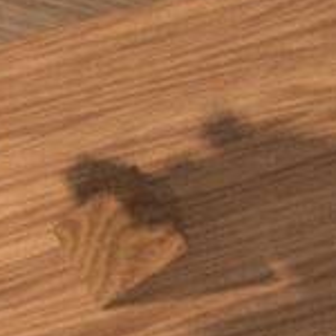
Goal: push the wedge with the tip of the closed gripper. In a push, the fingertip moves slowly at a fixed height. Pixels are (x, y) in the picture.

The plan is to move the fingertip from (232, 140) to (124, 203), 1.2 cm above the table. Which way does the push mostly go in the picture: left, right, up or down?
left

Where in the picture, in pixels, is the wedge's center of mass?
(130, 230)

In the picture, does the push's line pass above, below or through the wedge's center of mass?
Above it

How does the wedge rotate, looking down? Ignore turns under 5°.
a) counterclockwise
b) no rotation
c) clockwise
a
